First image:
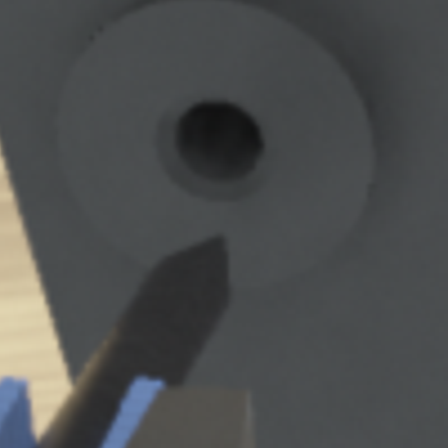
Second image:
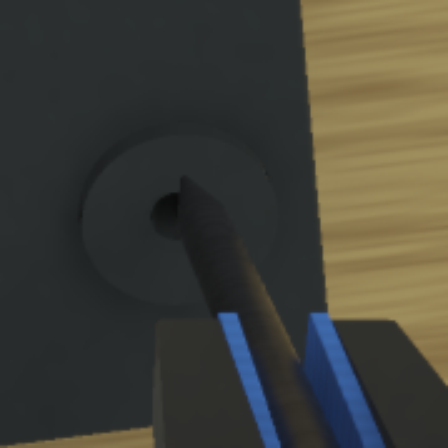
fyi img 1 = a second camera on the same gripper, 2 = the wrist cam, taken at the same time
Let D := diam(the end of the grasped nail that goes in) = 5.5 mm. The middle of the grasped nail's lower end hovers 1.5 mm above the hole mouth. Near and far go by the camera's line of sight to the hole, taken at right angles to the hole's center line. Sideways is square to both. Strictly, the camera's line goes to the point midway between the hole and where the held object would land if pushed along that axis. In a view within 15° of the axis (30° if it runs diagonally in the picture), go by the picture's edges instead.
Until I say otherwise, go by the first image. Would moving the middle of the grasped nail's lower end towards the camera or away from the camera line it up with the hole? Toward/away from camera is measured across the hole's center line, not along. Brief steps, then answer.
The first image: tip at (220, 240), hole at (215, 147)
The second image: tip at (184, 178), hole at (179, 221)
Let g be the gap along the axis, d the offset away from the first image's camera, and s the offset to the right in the first image
s ≈ 3.0 mm
In the first image it looks 5.6 mm out along the axis: 0.42 g + 0.91 d - 0.02 s = 5.6
In the second image it looks -4.1 mm out along the axis: 0.57 g - 0.58 d - 0.58 s = -4.1
Solving: g = 1.5 mm, d = 5.5 mm
Final answer: Towards

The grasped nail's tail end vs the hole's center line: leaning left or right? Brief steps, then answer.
Tip at (220, 240)
20 mm back along its center line: (138, 370)
If it were straight, that would be at (159, 370)
The difference has a component of 18.2 px left
At about 16.54 px/mm, that's 18.2 / 16.54 = 1.1 mm
Its tail end leans asin(1.1 / 20) = 3° that way, so its tip points right
Final answer: Left

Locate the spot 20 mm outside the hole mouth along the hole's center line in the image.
(153, 268)

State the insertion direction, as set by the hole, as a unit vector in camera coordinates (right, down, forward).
[-0.04, -0.46, 0.89]

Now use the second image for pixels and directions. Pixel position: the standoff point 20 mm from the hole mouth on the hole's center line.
(215, 341)

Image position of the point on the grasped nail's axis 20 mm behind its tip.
(235, 294)

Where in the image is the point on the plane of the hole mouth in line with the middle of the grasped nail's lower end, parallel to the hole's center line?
(182, 171)

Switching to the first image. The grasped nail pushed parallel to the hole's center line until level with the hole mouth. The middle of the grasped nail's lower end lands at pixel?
(224, 231)
